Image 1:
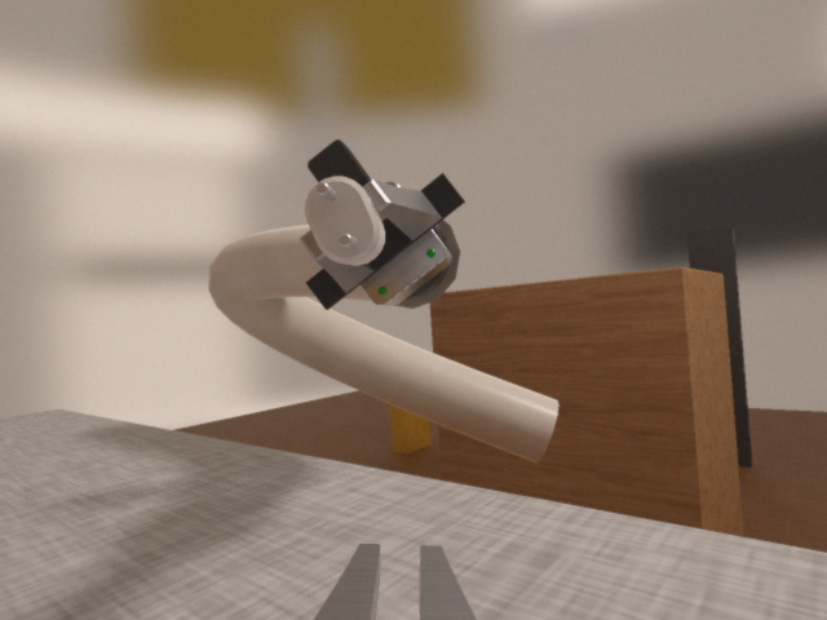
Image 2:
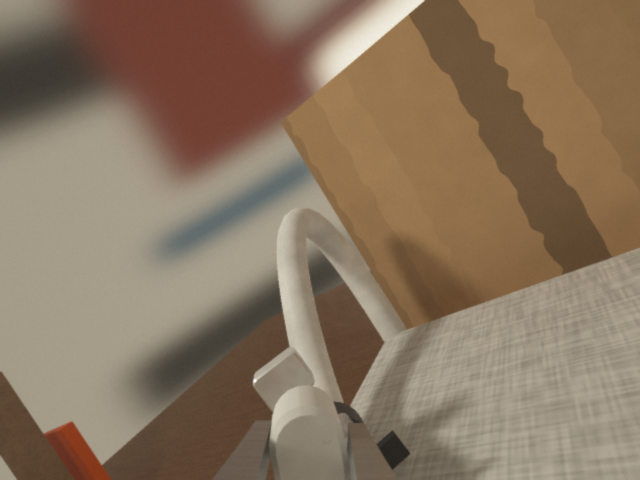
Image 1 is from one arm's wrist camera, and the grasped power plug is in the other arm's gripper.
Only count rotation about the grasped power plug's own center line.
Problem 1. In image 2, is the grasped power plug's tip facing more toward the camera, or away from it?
away
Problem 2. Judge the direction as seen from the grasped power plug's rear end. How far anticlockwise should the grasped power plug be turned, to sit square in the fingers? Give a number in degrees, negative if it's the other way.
-14
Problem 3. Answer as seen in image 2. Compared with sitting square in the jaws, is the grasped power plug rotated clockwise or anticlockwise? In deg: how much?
14° anticlockwise
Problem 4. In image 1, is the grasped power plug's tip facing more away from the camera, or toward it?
toward
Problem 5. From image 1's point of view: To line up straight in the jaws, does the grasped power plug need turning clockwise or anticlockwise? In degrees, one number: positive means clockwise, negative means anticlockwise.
-14
